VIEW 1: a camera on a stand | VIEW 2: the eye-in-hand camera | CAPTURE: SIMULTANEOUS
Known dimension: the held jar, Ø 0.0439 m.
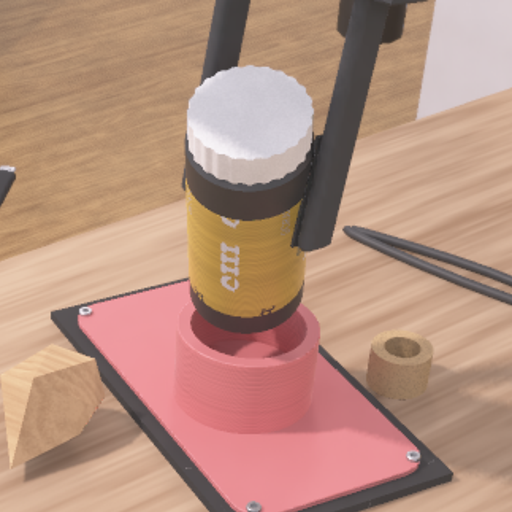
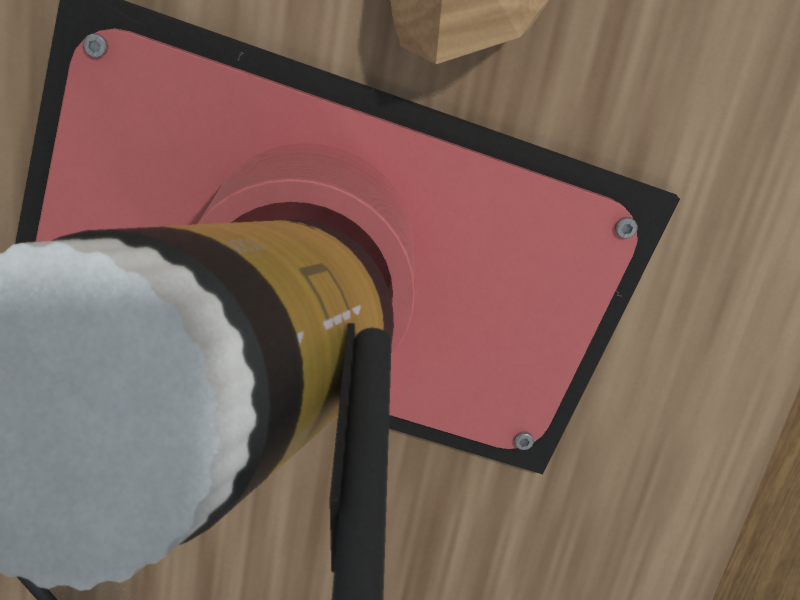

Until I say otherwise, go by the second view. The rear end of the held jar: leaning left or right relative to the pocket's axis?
left
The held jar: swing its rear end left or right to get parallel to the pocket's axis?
right
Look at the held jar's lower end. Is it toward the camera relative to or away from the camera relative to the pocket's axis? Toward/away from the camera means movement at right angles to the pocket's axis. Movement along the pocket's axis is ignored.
toward
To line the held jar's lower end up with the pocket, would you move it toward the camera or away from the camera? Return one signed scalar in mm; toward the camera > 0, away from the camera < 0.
-1
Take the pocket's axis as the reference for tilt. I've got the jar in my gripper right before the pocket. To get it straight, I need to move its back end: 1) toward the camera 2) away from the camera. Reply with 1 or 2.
2
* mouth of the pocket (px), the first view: (248, 325)
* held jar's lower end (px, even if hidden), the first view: (246, 290)
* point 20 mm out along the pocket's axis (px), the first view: (252, 281)
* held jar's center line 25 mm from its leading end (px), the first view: (247, 249)
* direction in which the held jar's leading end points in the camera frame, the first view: [0.06, 0.50, 0.86]
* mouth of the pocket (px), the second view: (296, 293)
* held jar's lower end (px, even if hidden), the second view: (298, 318)
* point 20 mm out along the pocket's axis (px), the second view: (286, 331)
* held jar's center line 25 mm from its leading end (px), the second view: (260, 334)
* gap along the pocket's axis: 15 mm
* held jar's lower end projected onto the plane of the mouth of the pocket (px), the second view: (305, 290)
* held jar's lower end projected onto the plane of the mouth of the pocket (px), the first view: (243, 323)
